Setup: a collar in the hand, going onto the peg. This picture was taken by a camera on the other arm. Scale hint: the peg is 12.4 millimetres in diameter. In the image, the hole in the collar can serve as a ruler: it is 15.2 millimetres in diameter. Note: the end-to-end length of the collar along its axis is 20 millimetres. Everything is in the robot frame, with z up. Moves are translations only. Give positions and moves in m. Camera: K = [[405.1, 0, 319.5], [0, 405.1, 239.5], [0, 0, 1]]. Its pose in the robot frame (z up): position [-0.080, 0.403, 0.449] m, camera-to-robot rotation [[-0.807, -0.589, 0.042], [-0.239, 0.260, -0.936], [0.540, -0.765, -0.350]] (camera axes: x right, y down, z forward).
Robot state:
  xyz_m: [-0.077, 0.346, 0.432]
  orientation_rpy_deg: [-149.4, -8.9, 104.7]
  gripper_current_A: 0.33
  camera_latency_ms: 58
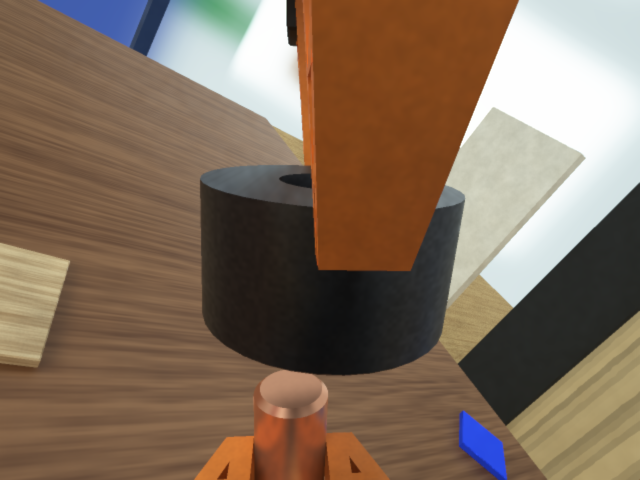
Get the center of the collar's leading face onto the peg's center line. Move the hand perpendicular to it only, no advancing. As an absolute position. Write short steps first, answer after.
Now at [-0.077, 0.346, 0.432]
Move by [0.004, 0.001, -0.002]
x: -0.077 + 0.004 = -0.073
y: 0.346 + 0.001 = 0.347
z: 0.432 - 0.002 = 0.430
Answer: [-0.073, 0.347, 0.430]
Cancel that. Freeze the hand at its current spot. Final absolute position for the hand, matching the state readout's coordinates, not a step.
[-0.077, 0.346, 0.432]
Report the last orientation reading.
[-149.4, -8.9, 104.7]
